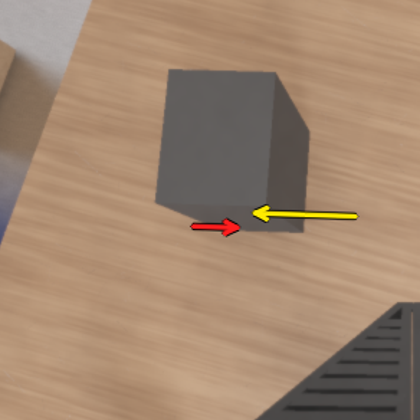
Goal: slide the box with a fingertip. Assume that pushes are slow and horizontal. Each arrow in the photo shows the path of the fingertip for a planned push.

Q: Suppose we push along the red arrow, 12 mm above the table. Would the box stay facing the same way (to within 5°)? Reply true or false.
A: false
